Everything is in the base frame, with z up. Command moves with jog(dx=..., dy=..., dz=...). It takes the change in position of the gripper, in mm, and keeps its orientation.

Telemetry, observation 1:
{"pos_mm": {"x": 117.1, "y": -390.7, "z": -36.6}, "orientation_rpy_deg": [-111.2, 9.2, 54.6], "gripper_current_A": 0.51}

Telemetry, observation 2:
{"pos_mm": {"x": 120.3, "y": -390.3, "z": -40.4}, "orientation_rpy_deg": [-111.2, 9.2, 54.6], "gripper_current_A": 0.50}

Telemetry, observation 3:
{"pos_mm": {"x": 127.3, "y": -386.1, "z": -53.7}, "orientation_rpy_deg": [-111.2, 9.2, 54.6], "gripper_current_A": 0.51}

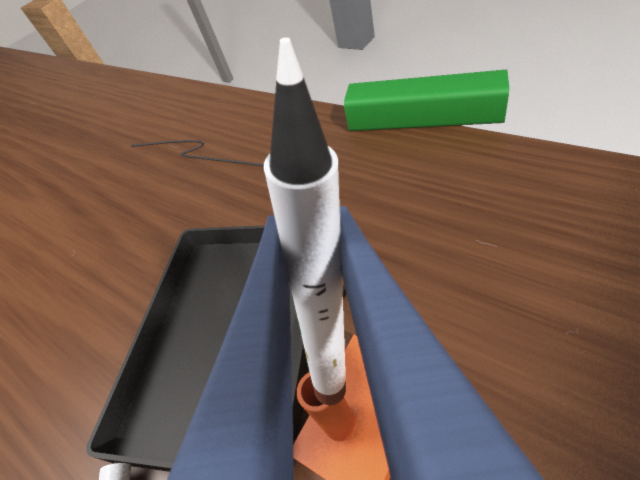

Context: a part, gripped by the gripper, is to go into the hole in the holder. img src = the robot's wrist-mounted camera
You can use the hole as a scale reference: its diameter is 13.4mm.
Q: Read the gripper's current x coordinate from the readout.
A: 127.3
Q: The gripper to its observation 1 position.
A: jog(dx=-10.2, dy=-4.6, dz=17.1)
